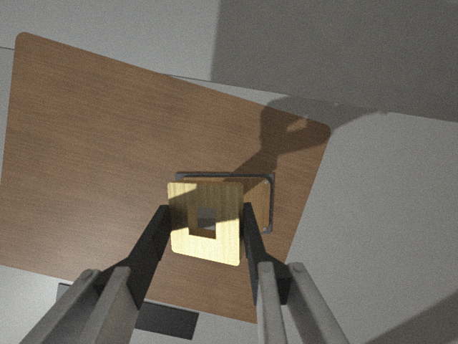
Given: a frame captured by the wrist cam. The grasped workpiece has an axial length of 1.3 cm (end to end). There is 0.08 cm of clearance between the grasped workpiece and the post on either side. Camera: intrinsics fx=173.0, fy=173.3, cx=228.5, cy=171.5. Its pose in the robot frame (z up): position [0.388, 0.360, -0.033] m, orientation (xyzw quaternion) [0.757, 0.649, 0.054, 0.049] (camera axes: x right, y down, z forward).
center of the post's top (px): (203, 229)
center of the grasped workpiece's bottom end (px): (209, 215)
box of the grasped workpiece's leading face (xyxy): [177, 179, 244, 255]
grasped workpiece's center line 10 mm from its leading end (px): (203, 220)
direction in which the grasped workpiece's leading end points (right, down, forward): [0.35, -0.13, 0.93]
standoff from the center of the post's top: 18.0 mm
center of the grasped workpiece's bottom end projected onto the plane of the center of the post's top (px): (211, 207)

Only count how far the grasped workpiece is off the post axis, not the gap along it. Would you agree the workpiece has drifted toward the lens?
Yes

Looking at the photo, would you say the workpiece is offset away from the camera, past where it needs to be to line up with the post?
No

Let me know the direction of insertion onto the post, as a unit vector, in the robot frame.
[0.00, 0.00, -1.00]

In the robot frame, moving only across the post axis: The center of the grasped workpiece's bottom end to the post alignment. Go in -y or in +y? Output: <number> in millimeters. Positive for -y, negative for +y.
10.3

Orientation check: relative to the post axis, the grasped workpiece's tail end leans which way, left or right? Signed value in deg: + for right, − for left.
-21

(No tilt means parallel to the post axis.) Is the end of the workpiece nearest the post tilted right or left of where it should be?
right

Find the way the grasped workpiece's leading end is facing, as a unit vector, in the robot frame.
[0.06, 0.36, -0.93]
